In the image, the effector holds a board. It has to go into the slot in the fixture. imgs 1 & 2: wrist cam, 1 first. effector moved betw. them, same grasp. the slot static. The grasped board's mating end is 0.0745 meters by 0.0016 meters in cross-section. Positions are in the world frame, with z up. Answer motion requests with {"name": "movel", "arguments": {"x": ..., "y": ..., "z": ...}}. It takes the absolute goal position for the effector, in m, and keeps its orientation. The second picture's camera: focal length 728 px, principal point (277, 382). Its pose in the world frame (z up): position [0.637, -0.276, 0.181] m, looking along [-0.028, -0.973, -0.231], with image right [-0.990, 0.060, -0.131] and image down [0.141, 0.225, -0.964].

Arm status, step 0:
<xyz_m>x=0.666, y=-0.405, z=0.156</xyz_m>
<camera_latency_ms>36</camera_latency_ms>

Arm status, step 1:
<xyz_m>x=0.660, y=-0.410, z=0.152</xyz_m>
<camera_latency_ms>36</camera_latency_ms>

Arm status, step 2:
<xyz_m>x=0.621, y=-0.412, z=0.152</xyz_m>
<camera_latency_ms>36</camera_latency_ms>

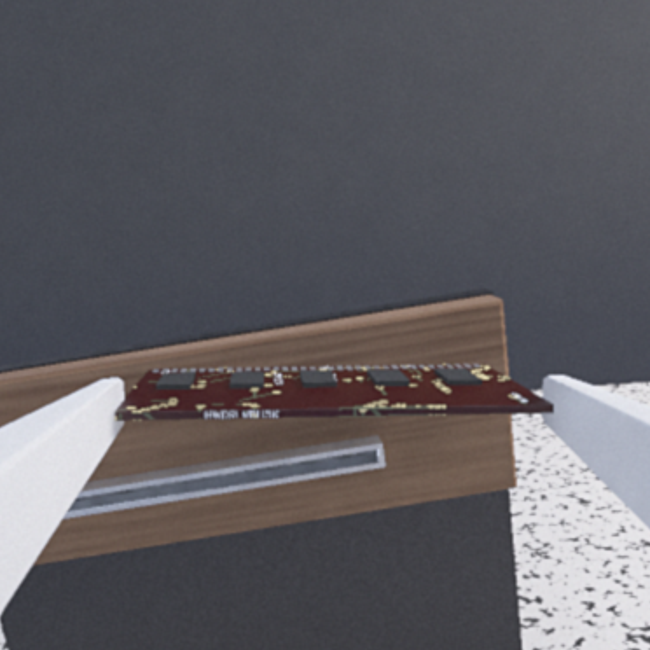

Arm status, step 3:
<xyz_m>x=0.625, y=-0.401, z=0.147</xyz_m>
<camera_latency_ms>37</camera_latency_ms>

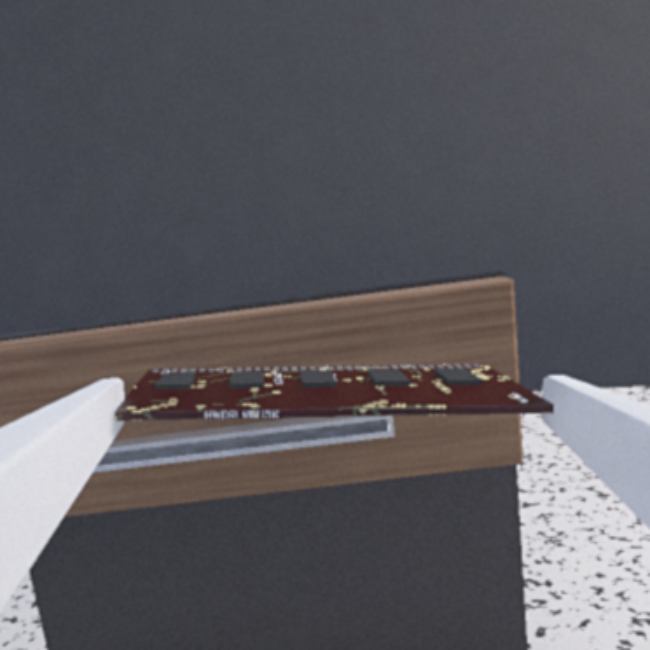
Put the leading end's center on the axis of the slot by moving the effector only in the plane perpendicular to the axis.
{"name": "movel", "arguments": {"x": 0.647, "y": -0.403, "z": 0.128}}
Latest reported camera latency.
37 ms
